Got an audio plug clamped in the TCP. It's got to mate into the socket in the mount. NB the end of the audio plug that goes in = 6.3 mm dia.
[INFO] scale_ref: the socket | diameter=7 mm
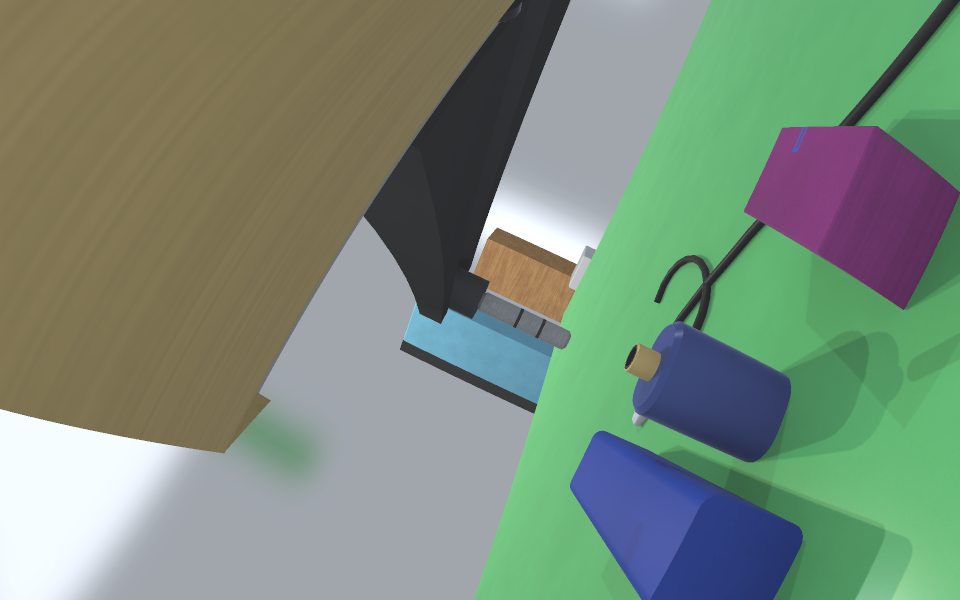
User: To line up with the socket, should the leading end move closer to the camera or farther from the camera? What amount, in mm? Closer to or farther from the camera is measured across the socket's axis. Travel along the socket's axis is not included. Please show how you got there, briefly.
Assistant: Leading end at (568, 341), socket at (631, 356)
Gap along the axis ≈ 21.8 mm
Pushed straight in, it lands at (629, 370)
Its miss has a component of 4.7 px closer to the camera
Scale that way ≈ 0.73 px/mm
Offset = 4.7 / 0.73 = 6.4 mm
So: farther, 6.4 mm

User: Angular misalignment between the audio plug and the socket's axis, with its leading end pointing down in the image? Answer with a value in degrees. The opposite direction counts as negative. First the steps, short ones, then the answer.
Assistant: Leading end at (568, 341)
30 mm back along its center line: (480, 300)
If it were straight, that would be at (480, 300)
The difference has a component of 0.4 px up in the image
At about 3.23 px/mm, that's 0.4 / 3.23 = 0.1 mm
Its tail end leans asin(0.1 / 30) = 0° that way
So: 0

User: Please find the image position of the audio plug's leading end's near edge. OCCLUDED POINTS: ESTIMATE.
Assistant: (568, 342)

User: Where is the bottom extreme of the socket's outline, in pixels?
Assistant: (626, 366)
